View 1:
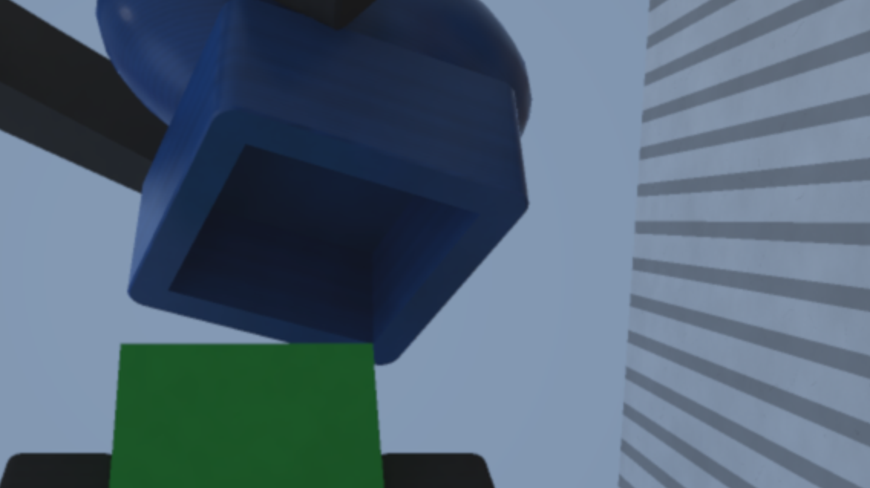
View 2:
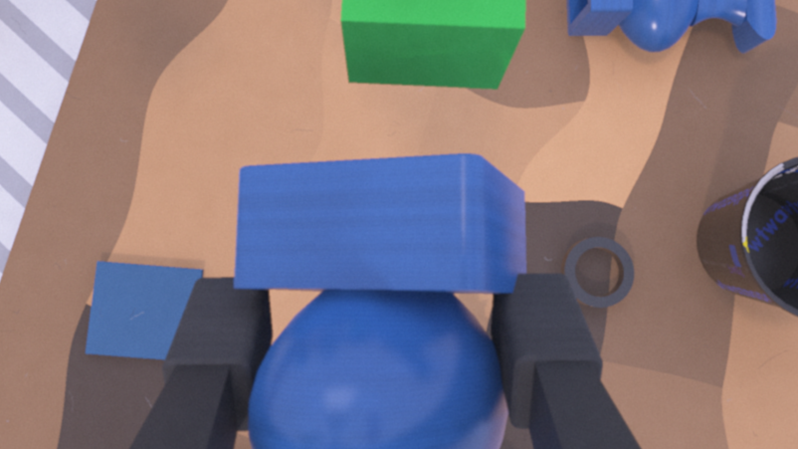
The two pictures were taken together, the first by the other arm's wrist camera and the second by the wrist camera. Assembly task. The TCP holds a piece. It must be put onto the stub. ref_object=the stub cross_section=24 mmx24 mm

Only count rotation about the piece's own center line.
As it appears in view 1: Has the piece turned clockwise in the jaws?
Yes

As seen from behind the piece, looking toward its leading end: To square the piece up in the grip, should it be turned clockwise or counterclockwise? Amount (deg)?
Clockwise, 20.3 degrees

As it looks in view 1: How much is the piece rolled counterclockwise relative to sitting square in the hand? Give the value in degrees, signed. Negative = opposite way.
-20.3

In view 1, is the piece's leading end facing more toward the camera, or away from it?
Toward
